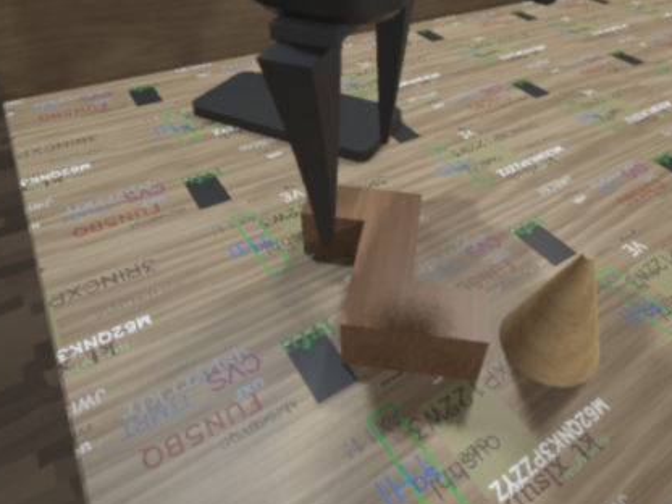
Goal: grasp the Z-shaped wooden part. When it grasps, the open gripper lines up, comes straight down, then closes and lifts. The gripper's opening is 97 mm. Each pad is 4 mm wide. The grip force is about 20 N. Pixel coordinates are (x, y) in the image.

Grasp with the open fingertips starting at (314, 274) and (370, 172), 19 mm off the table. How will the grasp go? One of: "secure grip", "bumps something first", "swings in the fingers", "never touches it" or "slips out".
secure grip
